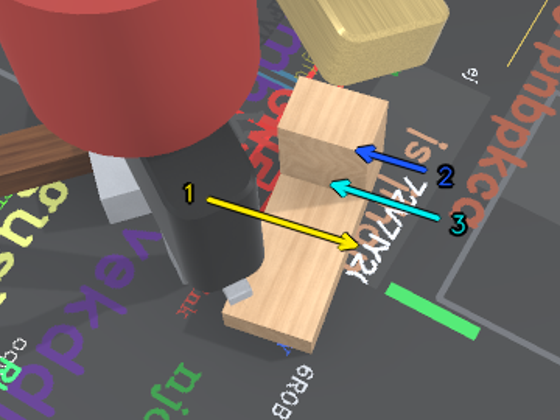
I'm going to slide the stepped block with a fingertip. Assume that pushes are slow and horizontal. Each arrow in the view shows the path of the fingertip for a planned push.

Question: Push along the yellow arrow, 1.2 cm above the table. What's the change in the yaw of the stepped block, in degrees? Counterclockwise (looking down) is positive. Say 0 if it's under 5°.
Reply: 50
